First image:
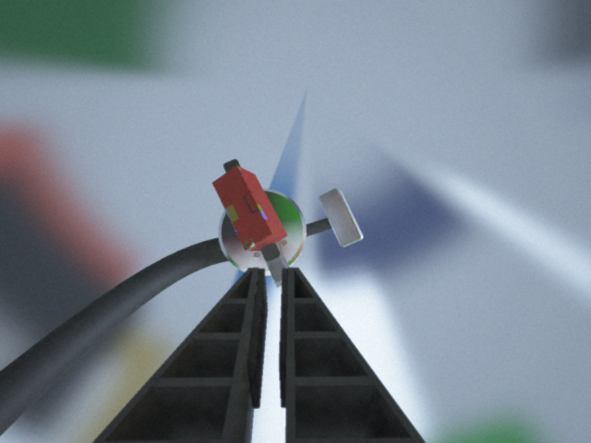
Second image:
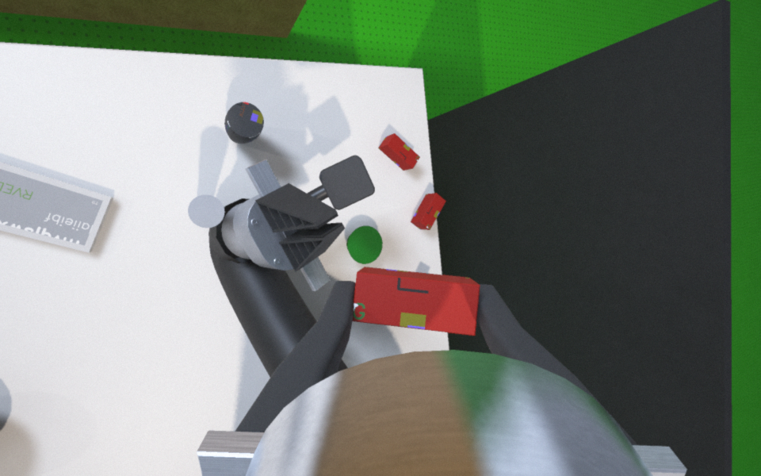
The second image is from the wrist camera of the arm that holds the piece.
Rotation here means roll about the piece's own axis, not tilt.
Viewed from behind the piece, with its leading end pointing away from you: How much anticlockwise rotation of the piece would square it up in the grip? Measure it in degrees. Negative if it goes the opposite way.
4

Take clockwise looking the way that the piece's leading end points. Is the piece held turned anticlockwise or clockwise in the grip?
Clockwise

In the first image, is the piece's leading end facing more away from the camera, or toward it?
Toward

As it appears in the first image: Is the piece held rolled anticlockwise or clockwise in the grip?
Anticlockwise

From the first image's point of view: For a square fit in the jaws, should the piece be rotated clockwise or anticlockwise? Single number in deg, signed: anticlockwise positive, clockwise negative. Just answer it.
-4
